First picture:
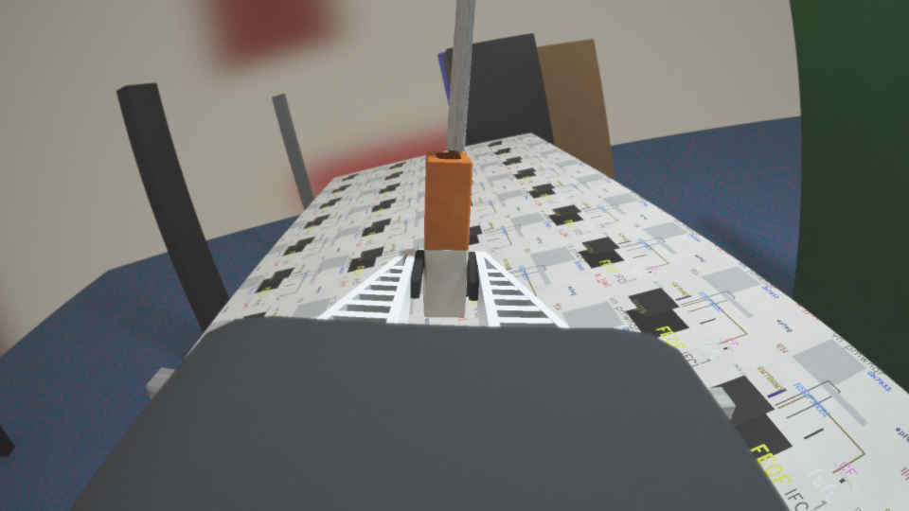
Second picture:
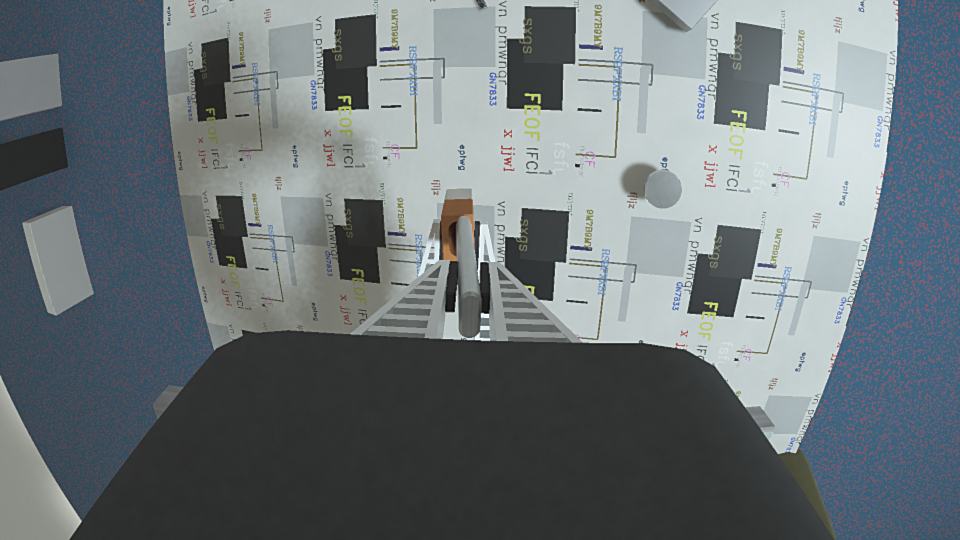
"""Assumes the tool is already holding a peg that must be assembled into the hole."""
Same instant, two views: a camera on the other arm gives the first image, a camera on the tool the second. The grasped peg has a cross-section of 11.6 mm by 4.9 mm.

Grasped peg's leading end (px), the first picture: (454, 151)
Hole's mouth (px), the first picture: (448, 155)
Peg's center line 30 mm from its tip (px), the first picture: (462, 42)
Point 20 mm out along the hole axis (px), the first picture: (451, 81)
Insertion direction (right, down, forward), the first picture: [-0.04, 0.94, 0.35]
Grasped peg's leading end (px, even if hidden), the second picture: (463, 231)
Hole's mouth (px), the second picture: (458, 239)
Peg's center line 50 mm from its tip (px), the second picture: (467, 285)
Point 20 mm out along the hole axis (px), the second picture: (456, 258)
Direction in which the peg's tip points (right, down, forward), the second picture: [-0.05, -0.35, 0.93]
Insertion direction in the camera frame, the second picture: [-0.02, -0.37, 0.93]
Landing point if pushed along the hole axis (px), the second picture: (463, 230)
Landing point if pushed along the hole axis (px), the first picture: (454, 154)
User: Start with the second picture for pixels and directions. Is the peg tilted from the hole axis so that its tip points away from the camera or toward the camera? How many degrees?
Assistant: Away, 1 deg
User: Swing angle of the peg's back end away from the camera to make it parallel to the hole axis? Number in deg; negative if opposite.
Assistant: 1
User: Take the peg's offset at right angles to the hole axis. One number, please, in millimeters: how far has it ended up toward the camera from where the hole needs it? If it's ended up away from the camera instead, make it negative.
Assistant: +3.4 mm
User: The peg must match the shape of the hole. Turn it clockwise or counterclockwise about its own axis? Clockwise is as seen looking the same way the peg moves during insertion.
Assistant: Counterclockwise
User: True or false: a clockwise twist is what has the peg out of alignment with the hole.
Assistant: True
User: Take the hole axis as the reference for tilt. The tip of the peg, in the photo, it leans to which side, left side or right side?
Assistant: left
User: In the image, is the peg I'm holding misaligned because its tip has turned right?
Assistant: No
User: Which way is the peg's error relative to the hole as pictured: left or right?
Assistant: Right
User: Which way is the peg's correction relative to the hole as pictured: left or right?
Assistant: Left
